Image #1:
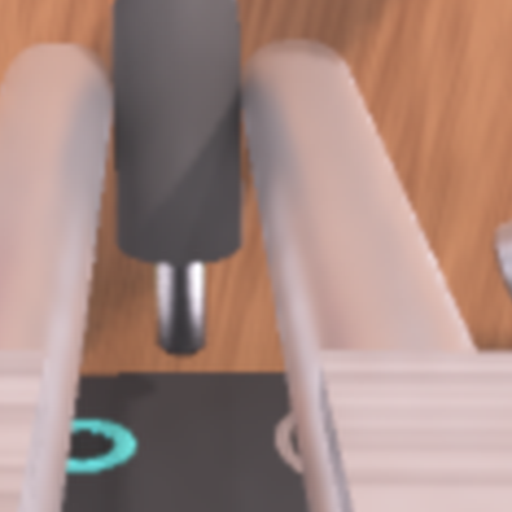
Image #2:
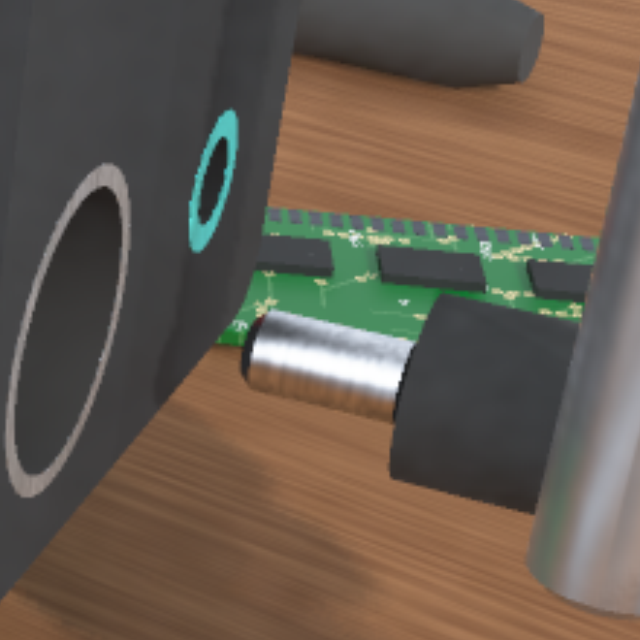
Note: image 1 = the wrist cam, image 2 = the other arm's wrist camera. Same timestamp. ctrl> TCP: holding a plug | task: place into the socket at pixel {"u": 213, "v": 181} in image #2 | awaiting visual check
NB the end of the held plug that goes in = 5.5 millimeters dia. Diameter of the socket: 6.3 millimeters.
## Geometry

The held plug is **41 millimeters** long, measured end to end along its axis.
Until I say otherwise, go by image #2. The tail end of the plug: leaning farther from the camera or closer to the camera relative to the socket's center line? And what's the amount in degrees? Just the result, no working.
0°
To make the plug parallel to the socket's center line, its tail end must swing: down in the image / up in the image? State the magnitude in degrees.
0°
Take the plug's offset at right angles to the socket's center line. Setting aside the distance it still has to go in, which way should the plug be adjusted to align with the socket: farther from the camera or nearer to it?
Farther
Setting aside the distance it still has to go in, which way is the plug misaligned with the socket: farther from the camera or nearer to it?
Nearer
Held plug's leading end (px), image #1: [181, 348]
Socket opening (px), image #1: [82, 445]
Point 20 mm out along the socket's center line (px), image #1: [77, 245]
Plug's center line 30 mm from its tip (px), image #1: [175, 55]
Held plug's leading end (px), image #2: [249, 346]
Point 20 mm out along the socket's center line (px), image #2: [512, 243]
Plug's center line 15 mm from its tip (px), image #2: [482, 401]
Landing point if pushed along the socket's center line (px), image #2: [153, 324]
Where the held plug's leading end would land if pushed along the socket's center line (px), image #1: [182, 410]
